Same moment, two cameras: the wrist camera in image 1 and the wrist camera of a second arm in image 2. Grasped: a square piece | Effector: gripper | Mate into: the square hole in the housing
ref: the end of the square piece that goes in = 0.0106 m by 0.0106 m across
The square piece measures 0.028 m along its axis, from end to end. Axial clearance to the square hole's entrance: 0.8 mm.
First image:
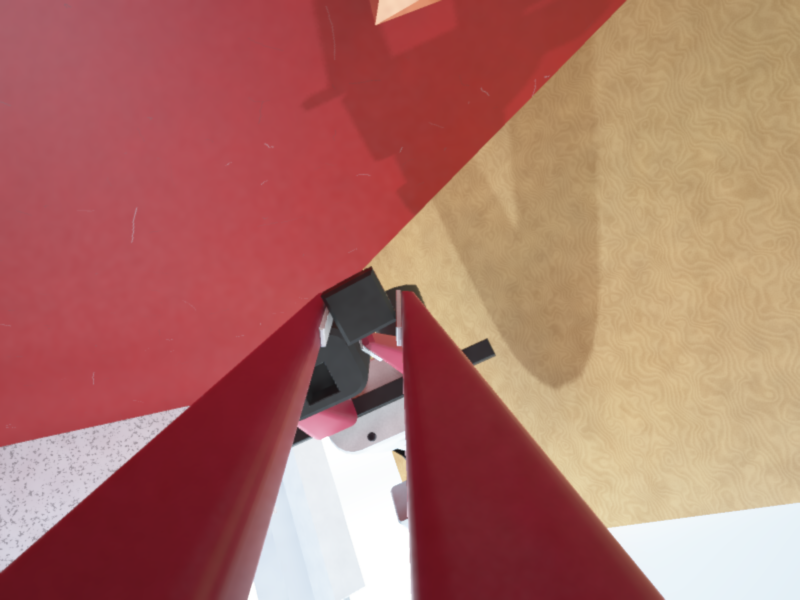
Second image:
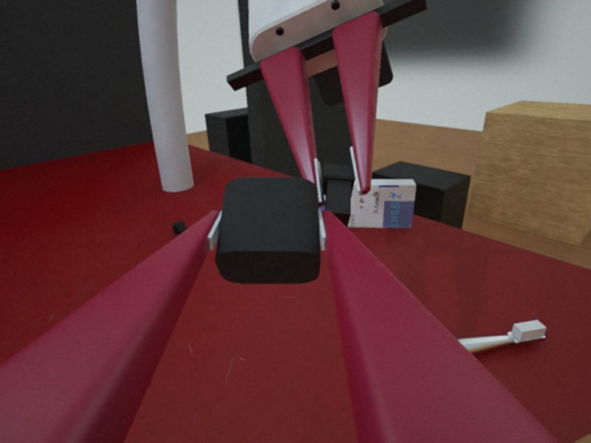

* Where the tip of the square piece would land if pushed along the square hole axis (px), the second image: (337, 221)
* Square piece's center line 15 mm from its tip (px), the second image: (337, 194)

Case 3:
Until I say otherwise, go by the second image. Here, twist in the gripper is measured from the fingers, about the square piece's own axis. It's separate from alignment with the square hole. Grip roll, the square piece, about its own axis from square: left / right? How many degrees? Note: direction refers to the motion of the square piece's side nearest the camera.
27° right
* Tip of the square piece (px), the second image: (337, 220)
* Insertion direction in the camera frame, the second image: [0.00, 0.83, -0.57]
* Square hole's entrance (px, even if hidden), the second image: (274, 190)

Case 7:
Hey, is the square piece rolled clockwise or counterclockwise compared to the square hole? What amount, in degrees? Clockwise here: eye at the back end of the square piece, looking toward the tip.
2° counterclockwise

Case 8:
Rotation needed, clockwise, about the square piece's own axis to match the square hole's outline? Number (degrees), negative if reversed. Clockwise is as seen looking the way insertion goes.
2
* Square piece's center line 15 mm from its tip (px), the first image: (360, 299)
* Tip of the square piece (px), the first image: (359, 290)
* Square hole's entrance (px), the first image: (316, 384)
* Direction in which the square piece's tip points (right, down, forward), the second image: [-0.09, 0.80, -0.59]

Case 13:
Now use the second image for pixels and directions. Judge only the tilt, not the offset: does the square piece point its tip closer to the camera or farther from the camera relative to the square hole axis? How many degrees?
2° closer

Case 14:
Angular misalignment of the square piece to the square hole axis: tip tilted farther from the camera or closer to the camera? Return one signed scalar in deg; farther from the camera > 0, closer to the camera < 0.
-2

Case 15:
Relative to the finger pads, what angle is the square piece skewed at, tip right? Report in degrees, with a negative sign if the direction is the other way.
-4
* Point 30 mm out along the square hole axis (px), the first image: (300, 431)

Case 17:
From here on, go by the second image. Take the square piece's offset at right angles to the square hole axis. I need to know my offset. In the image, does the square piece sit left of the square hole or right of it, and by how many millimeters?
Right of it, 25.9 mm

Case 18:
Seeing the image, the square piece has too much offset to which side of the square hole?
The right
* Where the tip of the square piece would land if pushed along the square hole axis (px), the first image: (360, 290)
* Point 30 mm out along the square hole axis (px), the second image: (276, 137)

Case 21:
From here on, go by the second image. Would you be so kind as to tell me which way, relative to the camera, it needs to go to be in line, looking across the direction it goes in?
Toward the camera

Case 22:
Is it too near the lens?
No
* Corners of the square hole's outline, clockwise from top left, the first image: (293, 376), (323, 362), (339, 391), (309, 405)
